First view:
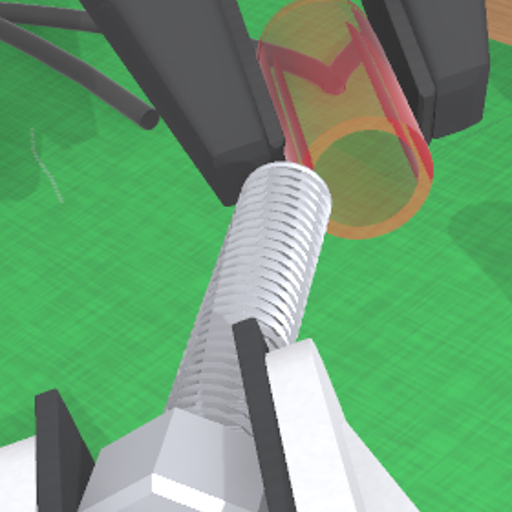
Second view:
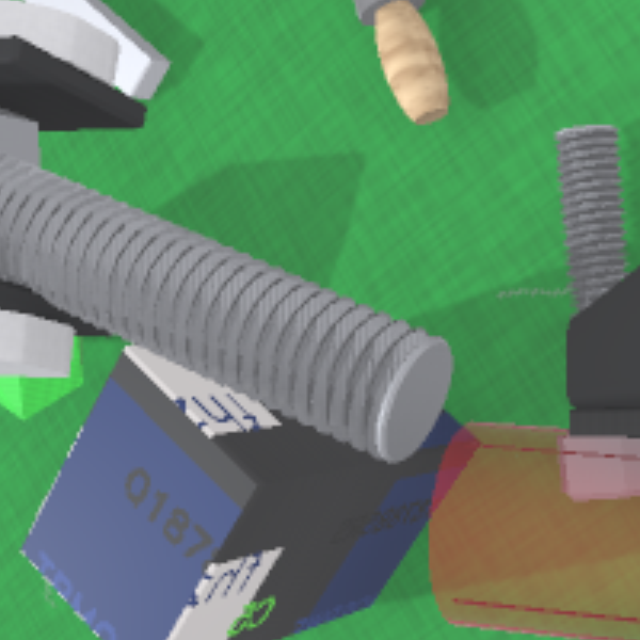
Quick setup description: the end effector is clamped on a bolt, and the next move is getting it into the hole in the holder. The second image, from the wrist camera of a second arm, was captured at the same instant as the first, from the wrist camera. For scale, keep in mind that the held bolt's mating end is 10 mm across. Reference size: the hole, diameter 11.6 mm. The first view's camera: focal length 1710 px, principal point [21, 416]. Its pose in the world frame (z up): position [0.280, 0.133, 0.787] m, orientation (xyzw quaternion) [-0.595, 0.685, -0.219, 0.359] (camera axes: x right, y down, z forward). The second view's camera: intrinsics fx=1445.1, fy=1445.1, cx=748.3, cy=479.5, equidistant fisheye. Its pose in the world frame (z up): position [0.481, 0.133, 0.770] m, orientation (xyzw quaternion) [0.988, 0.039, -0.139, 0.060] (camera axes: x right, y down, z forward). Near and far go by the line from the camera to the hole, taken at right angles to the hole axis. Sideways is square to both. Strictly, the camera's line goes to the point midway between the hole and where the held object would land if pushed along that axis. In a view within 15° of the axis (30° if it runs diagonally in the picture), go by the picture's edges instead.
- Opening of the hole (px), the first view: [364, 179]
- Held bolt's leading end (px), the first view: [286, 198]
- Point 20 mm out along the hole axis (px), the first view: [399, 271]
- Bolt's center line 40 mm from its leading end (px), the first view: [210, 444]
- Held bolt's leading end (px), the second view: [419, 402]
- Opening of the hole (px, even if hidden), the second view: [466, 523]
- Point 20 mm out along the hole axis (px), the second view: [226, 500]
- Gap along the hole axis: 3.4 mm
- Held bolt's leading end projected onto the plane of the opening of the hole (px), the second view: [463, 405]
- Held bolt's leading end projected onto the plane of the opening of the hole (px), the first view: [282, 184]
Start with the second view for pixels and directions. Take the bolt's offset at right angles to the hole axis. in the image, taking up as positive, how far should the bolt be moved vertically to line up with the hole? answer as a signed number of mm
-8.4 mm
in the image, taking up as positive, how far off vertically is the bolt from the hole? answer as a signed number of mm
+8.4 mm
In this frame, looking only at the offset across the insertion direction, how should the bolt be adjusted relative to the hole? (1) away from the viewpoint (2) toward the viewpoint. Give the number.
1
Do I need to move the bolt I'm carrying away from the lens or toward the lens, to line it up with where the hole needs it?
I need to move it away from the lens.
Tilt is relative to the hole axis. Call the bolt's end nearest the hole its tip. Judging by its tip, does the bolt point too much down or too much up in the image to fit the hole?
down
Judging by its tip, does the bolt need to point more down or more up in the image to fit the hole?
up
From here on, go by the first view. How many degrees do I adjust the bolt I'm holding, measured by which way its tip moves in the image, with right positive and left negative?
-18°
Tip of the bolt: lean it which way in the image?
Left
